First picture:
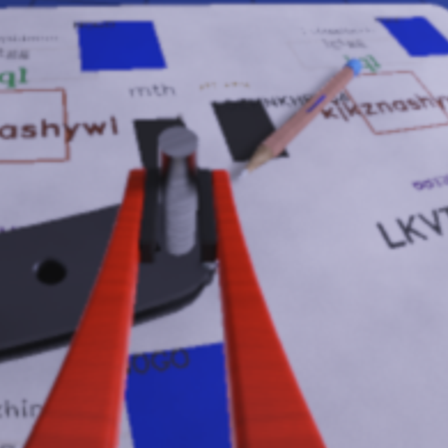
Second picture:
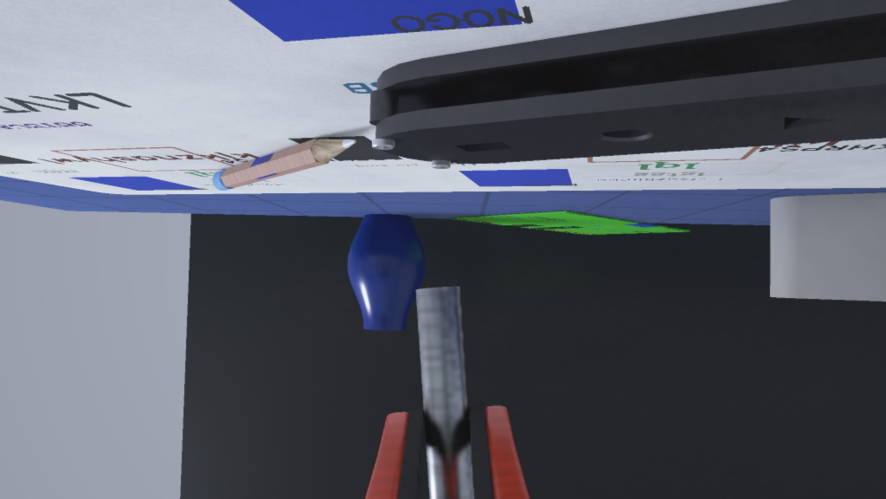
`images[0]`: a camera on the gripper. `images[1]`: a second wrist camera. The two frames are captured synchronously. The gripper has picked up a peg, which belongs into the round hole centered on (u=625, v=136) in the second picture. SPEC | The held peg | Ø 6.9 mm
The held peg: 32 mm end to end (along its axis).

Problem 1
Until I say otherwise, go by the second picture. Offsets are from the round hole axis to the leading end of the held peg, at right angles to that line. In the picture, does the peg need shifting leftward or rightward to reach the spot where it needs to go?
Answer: It needs shifting rightward.
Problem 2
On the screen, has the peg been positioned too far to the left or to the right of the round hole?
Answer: It has been positioned too far to the left.
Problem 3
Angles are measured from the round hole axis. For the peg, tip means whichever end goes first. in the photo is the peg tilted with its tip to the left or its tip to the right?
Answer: left
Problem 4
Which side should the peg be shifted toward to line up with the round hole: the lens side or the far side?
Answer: the far side
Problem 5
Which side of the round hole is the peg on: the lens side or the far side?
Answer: the lens side
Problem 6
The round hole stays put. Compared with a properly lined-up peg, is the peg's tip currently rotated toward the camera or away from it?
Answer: The tip is rotated 3° away from the camera.
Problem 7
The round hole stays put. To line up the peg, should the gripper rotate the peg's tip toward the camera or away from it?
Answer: Rotate the tip 3° toward the camera.
